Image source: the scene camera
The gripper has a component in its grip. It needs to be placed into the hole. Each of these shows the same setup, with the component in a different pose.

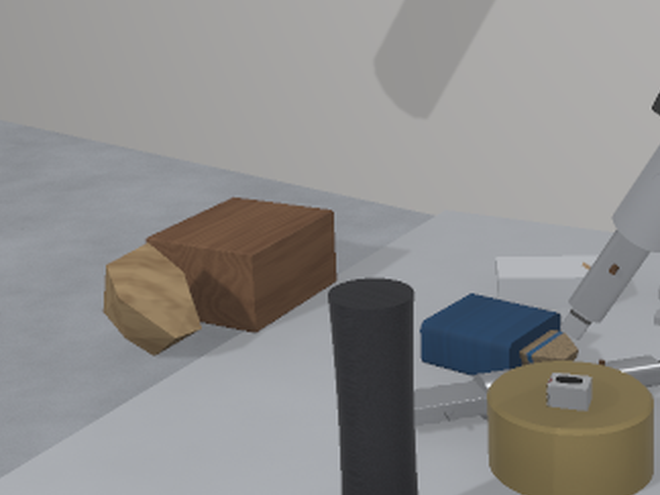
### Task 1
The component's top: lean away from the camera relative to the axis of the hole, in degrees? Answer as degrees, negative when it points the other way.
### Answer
-19.8
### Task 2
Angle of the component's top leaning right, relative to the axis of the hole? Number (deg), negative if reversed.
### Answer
+26.9
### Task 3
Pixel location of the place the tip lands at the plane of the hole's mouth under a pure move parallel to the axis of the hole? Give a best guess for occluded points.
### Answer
[571, 373]
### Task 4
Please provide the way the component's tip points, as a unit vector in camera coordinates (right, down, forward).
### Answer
[-0.34, 0.77, 0.54]

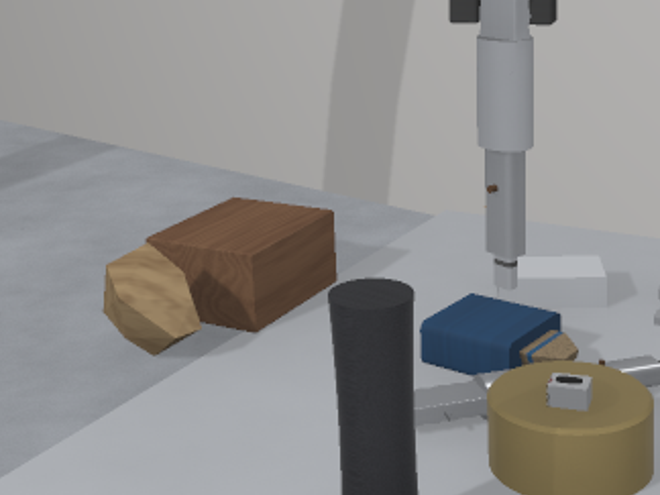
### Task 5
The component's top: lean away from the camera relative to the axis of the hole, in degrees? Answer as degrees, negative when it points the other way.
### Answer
+0.5
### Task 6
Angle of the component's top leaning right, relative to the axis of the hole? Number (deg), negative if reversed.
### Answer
+1.0
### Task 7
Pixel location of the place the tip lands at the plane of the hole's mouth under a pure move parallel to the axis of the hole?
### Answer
[507, 383]
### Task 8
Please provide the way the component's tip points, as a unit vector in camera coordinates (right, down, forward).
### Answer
[0.03, 0.98, 0.18]

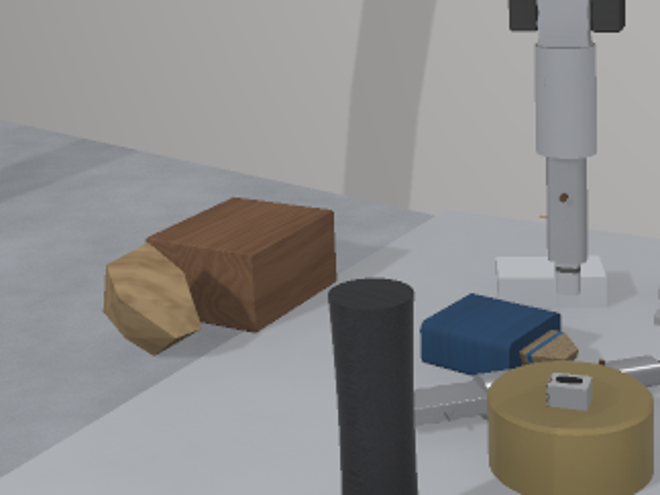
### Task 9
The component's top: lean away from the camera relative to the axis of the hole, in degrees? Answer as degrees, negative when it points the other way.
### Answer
0.0
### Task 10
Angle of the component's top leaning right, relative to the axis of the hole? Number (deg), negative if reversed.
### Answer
0.0
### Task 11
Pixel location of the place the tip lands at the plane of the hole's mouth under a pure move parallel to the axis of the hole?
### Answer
[569, 380]
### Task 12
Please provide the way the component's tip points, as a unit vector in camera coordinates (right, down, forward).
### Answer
[0.05, 0.98, 0.19]

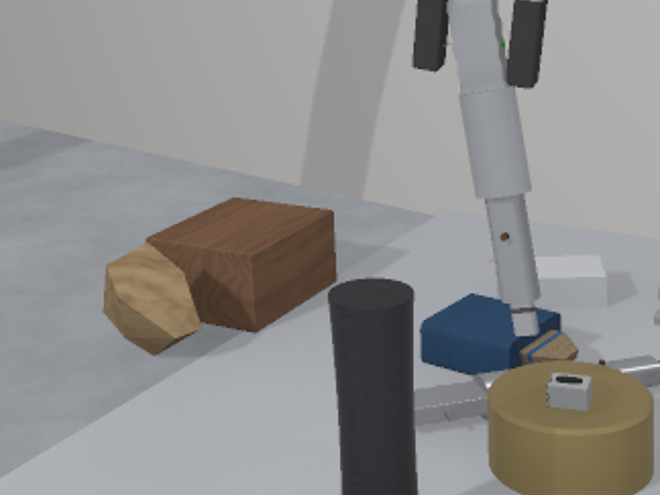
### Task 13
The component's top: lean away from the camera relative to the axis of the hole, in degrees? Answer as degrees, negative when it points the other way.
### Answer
+9.1
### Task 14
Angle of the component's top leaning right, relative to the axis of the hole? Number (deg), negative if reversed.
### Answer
-8.4
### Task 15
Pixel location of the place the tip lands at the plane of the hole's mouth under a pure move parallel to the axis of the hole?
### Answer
[528, 375]
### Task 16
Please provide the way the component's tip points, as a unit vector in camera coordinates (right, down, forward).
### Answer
[0.17, 0.99, 0.01]

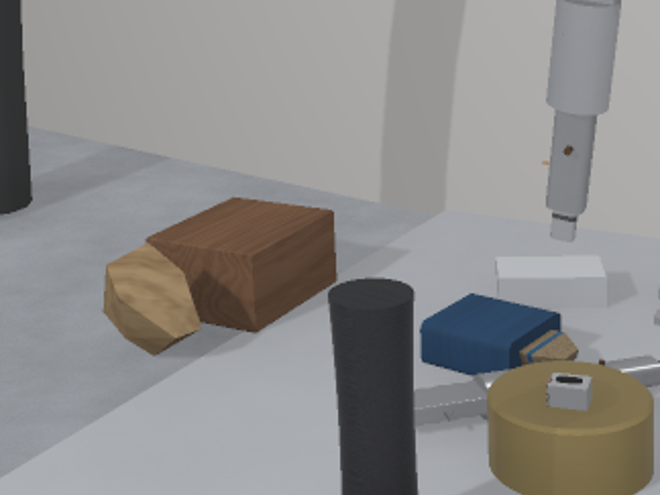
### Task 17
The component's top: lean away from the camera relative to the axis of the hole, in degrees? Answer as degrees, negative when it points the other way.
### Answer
-11.2
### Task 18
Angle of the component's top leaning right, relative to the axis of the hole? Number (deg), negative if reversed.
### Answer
+6.1
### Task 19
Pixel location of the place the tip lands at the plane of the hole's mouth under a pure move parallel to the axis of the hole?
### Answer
[564, 380]
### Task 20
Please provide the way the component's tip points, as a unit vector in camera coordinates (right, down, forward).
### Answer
[-0.01, 0.92, 0.39]

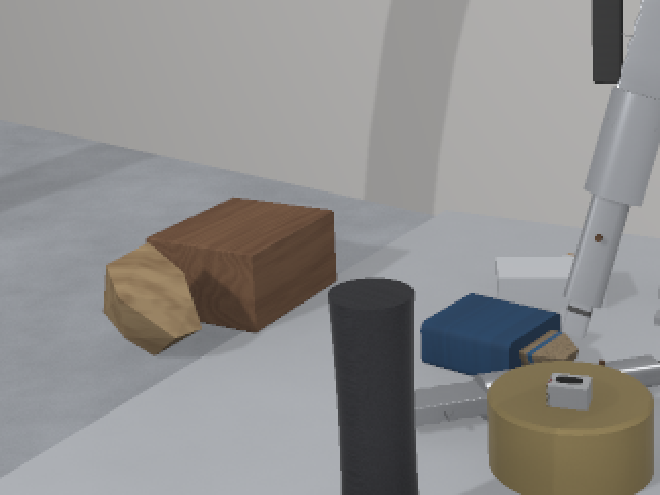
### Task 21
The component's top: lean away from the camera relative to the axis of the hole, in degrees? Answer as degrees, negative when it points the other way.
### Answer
+8.8
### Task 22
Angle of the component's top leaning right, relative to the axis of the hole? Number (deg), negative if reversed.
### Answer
+16.1
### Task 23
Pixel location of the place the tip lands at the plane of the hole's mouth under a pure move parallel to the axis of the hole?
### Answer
[573, 378]
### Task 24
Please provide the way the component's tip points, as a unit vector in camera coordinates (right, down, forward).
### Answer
[-0.25, 0.96, 0.10]

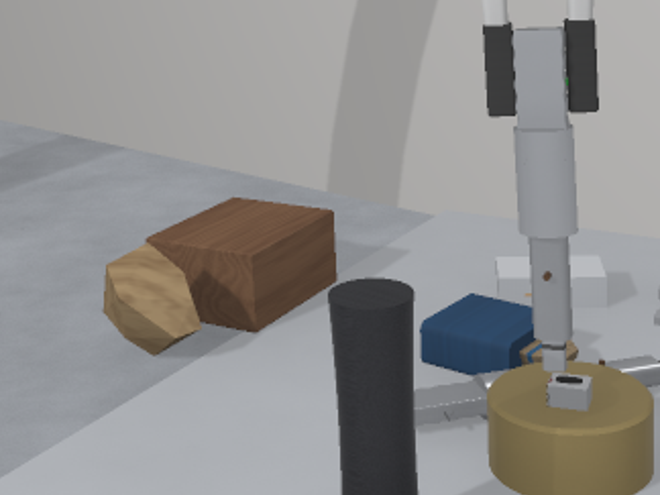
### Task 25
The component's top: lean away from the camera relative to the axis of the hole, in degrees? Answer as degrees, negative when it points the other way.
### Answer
+2.3
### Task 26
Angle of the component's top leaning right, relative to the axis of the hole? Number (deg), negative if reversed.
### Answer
-1.8
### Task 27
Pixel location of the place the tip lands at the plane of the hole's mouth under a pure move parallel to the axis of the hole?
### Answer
[555, 377]
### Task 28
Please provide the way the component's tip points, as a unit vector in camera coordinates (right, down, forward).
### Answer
[0.08, 0.99, 0.14]

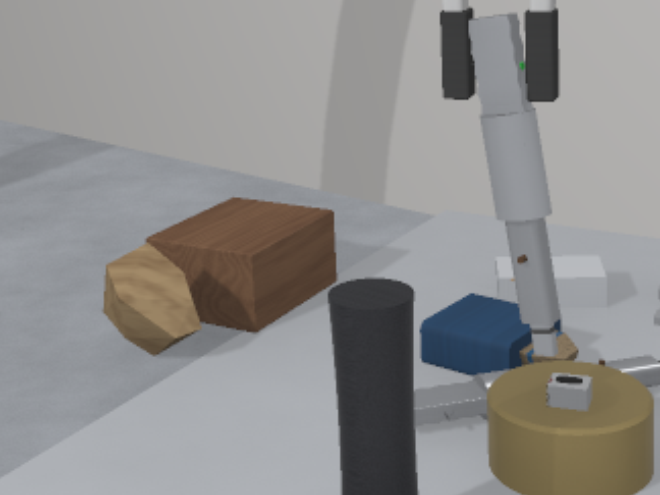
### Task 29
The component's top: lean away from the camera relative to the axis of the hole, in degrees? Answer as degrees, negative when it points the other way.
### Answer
+5.4
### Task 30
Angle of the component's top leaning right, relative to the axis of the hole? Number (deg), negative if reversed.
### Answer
-8.0
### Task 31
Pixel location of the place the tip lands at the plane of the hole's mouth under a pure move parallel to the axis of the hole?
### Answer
[546, 375]
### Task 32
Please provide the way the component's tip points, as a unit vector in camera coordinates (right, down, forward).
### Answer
[0.17, 0.98, 0.07]
